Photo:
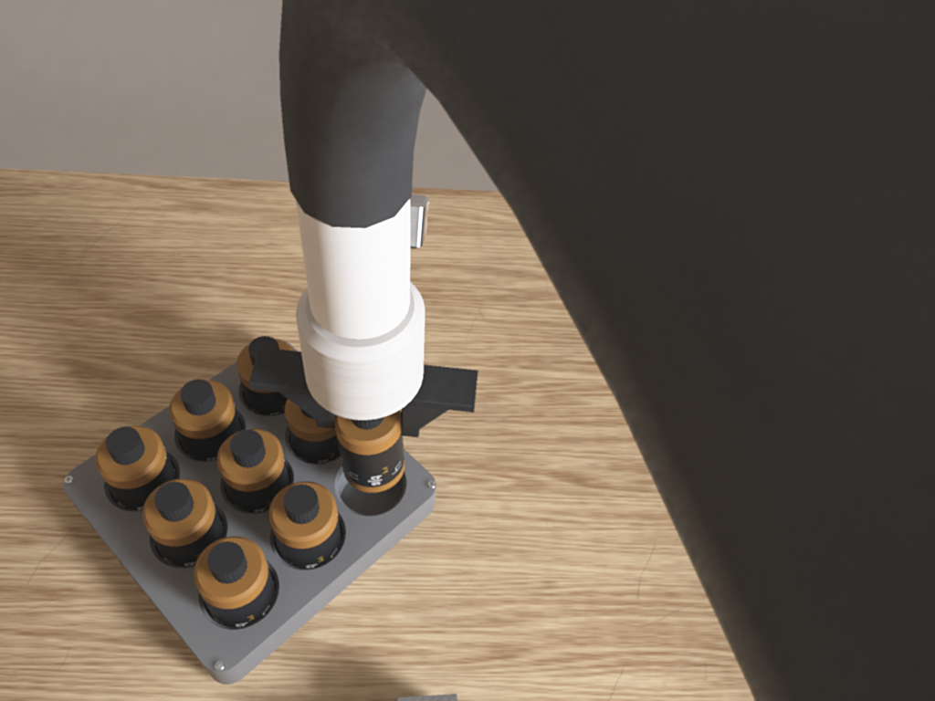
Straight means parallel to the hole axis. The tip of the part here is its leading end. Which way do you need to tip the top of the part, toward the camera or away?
toward
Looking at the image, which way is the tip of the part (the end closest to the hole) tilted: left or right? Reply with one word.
right
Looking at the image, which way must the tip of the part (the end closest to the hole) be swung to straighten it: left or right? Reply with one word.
left
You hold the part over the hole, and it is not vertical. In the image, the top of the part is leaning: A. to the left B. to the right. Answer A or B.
A
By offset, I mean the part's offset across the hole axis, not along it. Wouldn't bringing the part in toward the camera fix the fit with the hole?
Yes
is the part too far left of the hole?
no
